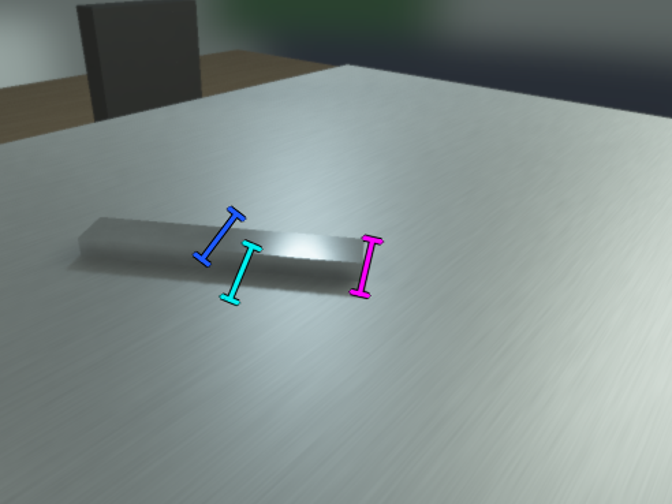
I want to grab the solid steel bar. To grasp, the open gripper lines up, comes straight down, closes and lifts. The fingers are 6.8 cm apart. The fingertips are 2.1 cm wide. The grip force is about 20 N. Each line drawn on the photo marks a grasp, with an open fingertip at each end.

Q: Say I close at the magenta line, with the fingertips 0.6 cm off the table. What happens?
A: It swings in the fingers, since they grip too far from its center of mass.
